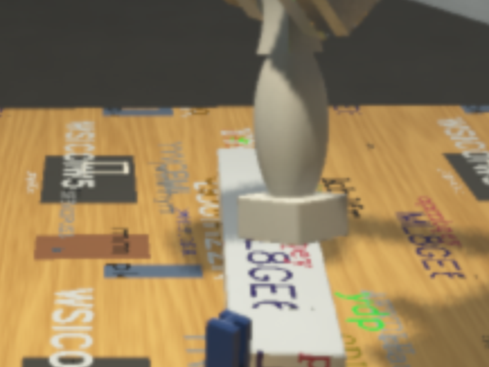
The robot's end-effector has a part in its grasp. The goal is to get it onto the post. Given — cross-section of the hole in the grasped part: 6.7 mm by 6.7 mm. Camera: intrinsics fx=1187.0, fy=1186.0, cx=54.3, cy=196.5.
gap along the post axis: 8.8 mm

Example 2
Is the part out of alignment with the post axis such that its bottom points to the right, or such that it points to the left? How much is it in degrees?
4 degrees right

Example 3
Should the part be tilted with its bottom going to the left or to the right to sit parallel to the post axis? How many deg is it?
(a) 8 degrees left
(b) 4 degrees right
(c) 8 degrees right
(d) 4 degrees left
d
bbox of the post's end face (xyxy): [213, 308, 245, 325]
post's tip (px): (229, 316)

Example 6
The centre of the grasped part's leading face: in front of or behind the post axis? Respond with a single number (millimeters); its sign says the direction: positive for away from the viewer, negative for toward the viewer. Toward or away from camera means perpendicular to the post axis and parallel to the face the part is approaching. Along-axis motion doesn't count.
17.8
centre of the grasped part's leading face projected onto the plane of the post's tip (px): (290, 277)
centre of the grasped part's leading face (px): (292, 237)
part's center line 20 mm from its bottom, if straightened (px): (298, 140)

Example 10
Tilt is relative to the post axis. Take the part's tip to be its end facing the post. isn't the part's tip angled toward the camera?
yes

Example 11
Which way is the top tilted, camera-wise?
Away from the camera.

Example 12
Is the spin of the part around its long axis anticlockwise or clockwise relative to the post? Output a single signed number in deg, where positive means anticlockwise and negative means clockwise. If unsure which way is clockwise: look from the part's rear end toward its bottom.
-9

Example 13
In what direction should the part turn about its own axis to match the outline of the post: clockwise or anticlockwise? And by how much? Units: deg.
9 degrees anticlockwise
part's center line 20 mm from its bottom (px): (291, 134)
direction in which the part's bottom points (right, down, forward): [0.04, 0.99, 0.12]
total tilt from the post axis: 16 degrees
